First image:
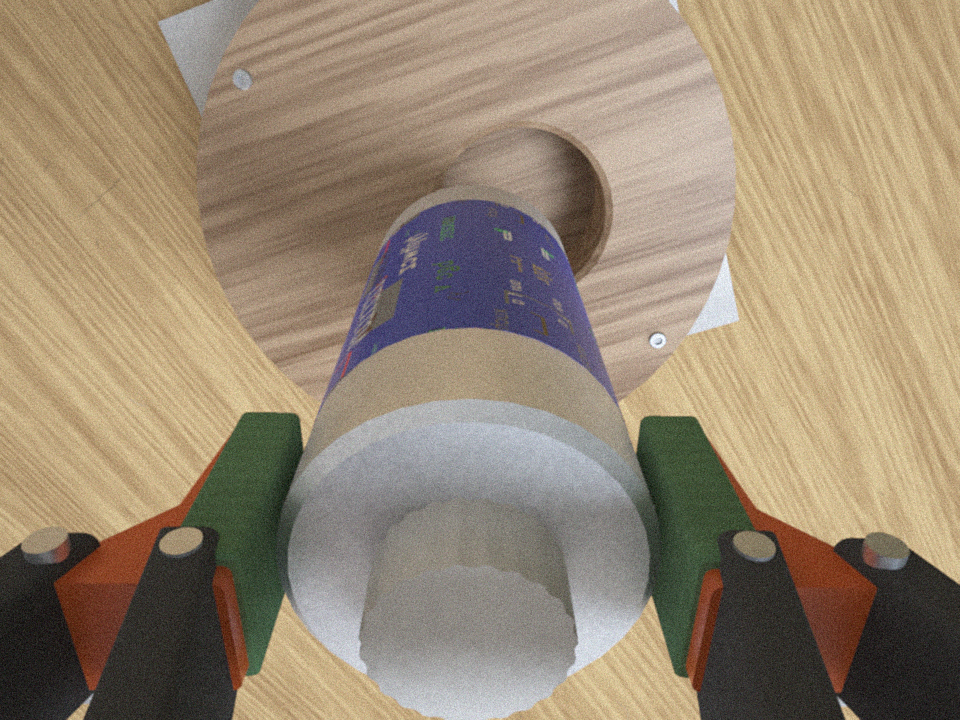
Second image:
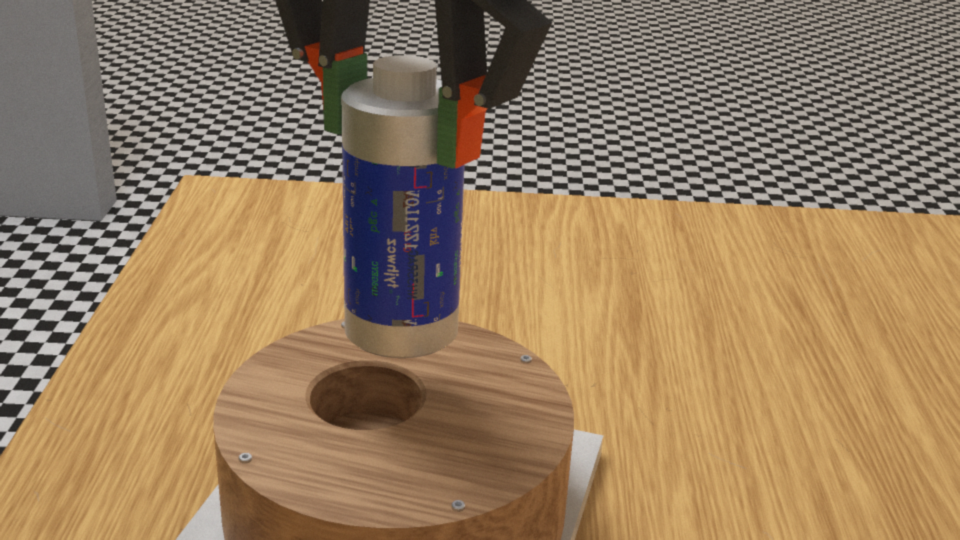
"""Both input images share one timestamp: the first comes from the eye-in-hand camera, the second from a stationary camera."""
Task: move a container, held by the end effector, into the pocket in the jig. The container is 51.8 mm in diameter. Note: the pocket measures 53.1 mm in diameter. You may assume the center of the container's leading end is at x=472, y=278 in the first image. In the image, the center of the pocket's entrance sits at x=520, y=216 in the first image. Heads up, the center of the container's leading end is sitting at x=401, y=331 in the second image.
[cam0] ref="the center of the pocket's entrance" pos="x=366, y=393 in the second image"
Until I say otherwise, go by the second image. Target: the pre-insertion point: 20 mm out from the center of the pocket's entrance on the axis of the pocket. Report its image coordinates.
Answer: x=365, y=358
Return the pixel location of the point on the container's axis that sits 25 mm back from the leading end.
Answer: x=402, y=282
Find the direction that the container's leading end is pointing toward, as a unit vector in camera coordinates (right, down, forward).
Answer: [-0.04, 0.90, 0.44]
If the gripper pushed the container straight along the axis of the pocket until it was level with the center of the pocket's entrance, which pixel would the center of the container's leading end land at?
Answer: x=400, y=395
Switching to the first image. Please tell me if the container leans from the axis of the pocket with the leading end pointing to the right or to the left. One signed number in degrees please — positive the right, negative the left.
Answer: -2
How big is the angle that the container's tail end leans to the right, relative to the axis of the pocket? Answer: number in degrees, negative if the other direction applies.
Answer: 2
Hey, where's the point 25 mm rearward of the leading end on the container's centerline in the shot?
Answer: x=471, y=314
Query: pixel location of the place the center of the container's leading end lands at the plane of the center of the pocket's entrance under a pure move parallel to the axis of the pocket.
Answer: x=475, y=243
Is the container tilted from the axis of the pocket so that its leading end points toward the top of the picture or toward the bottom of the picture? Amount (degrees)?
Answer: up, 2 degrees
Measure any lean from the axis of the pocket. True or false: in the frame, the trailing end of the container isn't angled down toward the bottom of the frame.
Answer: False
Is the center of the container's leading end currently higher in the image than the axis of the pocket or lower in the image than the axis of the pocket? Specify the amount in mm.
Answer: lower, 8 mm
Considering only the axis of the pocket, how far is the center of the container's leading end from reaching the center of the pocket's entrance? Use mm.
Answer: 36 mm
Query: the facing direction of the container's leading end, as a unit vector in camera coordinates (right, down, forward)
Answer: [-0.01, -0.45, 0.89]
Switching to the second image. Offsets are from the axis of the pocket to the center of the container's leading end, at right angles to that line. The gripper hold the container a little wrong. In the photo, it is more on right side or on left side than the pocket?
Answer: Right side
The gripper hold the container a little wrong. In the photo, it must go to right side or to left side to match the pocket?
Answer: Left side
